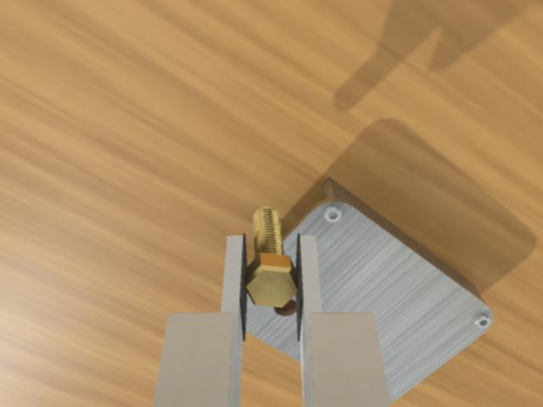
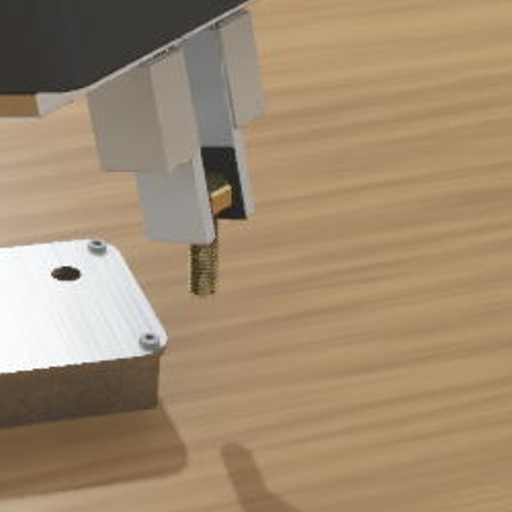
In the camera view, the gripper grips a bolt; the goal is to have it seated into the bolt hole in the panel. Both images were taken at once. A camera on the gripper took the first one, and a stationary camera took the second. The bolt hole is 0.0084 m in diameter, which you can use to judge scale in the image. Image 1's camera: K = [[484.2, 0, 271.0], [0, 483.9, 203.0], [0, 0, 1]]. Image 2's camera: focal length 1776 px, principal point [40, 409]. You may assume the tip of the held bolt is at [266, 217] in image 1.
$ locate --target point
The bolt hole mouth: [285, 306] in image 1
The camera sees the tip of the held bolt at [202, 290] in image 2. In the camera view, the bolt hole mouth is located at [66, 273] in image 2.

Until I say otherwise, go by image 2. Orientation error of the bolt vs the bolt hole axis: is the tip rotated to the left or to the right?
right
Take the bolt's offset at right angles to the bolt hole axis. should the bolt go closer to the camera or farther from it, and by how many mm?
farther from the camera, 16.9 mm
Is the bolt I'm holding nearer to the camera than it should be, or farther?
It's nearer than it should be.
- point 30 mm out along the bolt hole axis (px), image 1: [288, 374]
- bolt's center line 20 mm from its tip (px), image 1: [269, 258]
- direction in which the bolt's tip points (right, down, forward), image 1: [-0.05, -0.51, 0.86]
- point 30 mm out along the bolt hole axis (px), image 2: [69, 175]
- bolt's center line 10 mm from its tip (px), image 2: [202, 257]
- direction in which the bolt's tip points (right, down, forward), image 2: [0.05, 0.81, 0.58]
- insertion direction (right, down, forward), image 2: [-0.02, 0.82, 0.57]
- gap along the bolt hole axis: 6.9 mm
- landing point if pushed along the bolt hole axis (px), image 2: [200, 313]
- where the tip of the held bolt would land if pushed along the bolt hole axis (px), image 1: [266, 206]
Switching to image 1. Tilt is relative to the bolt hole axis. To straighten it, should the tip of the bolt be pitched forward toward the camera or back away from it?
The tip should be pitched back away from the camera.
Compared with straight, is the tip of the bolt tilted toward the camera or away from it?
The tip is tilted 2° toward the camera.
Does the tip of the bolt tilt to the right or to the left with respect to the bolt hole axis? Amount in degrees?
3° left
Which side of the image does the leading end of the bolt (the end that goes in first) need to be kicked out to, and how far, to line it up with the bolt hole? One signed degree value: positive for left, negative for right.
-3°
